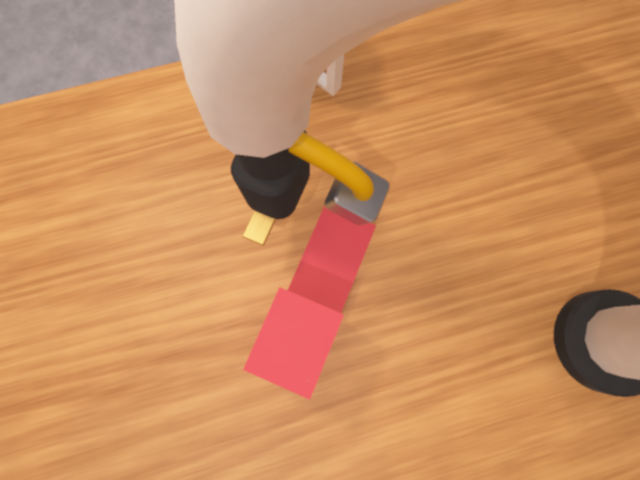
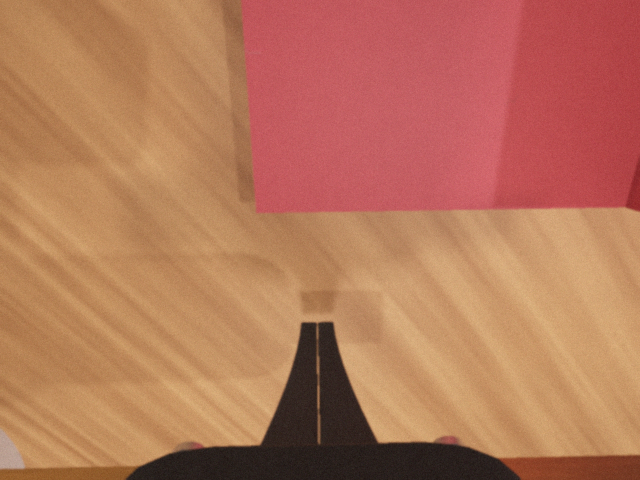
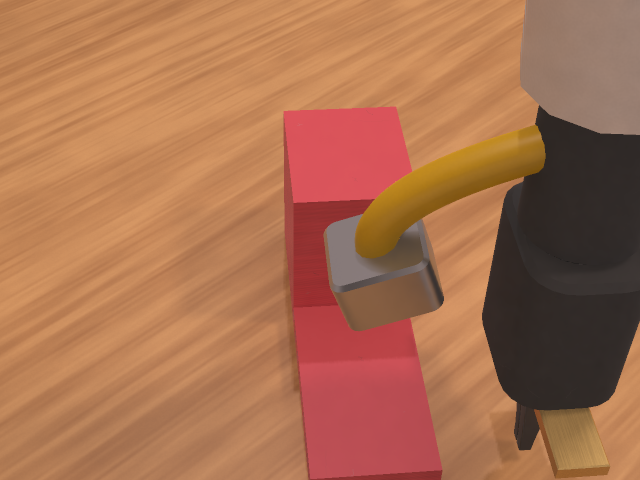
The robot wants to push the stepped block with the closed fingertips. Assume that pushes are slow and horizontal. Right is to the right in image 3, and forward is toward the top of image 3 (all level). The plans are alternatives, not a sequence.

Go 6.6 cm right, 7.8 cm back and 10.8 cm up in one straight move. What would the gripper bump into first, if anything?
Nothing

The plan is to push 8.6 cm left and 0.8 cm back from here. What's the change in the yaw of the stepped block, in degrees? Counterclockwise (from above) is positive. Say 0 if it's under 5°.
-26

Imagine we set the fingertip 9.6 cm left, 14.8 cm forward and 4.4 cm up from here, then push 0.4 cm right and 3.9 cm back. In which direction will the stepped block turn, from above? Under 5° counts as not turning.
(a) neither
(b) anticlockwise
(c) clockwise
b

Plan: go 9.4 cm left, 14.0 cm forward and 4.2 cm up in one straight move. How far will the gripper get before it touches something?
About 4.9 cm

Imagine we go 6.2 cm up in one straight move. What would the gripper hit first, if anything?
Nothing

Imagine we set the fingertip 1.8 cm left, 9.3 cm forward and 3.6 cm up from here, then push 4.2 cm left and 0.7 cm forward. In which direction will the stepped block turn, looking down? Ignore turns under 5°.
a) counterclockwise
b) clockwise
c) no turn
a

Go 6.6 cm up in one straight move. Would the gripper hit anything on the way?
No
